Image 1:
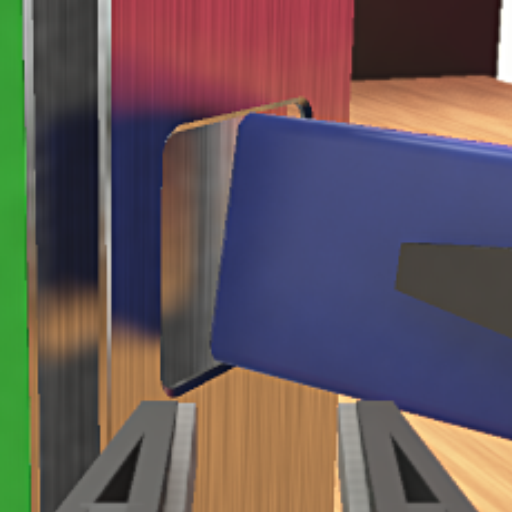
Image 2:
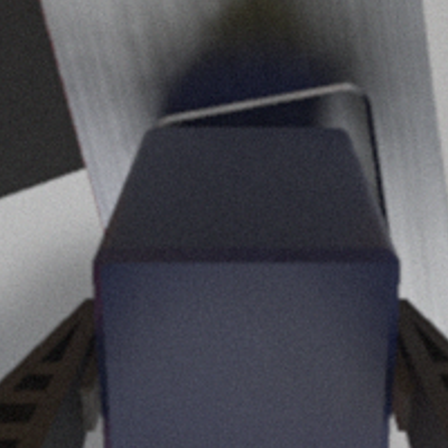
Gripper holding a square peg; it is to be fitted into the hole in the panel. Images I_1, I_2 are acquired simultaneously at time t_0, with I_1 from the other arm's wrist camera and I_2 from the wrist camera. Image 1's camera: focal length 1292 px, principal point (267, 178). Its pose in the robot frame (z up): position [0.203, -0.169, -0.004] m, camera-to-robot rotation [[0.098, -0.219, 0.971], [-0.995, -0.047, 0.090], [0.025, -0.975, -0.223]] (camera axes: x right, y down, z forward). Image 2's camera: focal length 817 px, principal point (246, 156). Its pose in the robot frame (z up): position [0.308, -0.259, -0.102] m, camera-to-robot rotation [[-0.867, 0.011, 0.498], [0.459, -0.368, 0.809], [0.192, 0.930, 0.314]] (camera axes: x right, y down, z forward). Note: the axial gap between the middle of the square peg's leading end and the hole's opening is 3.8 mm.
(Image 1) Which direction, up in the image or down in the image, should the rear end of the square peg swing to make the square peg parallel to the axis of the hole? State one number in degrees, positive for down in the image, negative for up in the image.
0
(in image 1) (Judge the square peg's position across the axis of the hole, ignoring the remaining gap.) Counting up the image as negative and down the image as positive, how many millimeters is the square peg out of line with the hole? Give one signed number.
-2 mm
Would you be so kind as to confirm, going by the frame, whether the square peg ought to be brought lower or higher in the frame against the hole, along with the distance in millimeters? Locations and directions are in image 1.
Lower, 2 mm
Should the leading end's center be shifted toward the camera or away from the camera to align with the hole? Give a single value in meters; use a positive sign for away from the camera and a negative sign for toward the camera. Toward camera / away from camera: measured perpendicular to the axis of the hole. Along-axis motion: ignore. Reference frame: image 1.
-0.004
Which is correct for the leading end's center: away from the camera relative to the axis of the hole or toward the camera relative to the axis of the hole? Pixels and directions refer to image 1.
Away
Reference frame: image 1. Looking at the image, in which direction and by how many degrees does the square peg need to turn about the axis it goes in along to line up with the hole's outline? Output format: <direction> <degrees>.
counterclockwise 11
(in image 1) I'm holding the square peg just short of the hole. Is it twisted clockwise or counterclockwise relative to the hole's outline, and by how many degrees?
Clockwise, 11 degrees.
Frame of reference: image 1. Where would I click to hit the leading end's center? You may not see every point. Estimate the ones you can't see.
(284, 234)
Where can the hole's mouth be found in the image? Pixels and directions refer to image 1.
(241, 240)
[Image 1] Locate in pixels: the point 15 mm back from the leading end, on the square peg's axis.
(380, 253)
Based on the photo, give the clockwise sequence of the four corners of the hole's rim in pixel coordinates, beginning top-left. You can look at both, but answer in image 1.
(167, 136), (310, 101), (302, 325), (165, 396)
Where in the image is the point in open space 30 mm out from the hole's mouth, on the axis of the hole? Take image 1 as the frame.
(442, 280)
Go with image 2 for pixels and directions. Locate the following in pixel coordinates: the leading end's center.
(246, 221)
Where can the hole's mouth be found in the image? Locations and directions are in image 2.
(275, 204)
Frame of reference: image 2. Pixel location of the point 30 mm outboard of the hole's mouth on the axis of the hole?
(279, 291)
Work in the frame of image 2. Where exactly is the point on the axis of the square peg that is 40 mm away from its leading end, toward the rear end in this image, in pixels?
(246, 359)
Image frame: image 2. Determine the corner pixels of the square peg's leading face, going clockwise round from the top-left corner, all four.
(150, 132), (342, 132), (335, 303), (156, 303)
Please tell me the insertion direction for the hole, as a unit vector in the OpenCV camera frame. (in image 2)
[0.01, -0.32, 0.95]
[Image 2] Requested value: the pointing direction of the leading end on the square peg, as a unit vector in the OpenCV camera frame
[0.00, -0.32, 0.95]
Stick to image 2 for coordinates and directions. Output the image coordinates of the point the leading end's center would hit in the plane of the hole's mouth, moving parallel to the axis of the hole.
(246, 212)
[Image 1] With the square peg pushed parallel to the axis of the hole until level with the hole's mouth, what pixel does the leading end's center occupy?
(261, 229)
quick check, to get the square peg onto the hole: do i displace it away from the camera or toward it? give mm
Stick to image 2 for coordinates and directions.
toward the camera, 1 mm
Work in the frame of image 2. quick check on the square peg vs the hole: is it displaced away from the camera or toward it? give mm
away from the camera, 1 mm
